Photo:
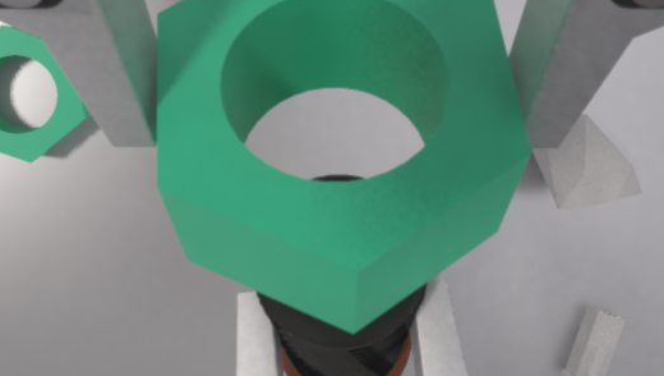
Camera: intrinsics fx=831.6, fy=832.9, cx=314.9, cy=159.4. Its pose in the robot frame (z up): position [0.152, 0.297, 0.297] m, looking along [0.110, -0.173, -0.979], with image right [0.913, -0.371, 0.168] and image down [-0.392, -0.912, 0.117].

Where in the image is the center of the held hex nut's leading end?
[334, 168]
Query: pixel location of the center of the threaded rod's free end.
[339, 256]
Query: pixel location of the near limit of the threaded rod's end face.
[343, 342]
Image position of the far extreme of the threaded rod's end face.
[334, 177]
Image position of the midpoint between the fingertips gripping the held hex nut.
[334, 105]
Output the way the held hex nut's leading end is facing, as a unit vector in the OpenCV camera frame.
[0.02, 0.48, 0.88]
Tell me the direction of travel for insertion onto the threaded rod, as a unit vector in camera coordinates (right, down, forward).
[0.04, 0.35, 0.93]
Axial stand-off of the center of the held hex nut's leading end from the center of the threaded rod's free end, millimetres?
Can't tell exactly when looking along the axis: about 0 to 10 mm. A look from the side would help.
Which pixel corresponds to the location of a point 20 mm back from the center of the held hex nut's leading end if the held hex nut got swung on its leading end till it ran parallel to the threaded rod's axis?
[330, 103]
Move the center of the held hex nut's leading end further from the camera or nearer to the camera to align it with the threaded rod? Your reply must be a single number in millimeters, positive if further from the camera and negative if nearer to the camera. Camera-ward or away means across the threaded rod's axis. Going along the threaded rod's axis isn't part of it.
-11.0
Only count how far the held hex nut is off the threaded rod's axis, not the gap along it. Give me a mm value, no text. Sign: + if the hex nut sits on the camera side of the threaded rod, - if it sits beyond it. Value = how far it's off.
-11.0
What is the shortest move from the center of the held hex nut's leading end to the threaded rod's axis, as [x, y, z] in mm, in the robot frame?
[-4.0, -8.9, 5.1]
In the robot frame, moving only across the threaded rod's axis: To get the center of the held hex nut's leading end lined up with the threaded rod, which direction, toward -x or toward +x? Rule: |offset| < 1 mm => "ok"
-x
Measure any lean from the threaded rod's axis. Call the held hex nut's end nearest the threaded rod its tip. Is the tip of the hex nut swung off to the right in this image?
No.
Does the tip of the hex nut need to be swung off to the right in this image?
Yes.
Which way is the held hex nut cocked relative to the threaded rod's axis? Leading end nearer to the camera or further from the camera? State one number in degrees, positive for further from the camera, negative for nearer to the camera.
-7.7
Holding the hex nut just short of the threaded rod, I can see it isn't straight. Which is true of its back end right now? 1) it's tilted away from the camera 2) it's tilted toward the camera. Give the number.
1
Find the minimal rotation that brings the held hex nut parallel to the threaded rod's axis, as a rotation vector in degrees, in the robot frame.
[7, -4, 2]
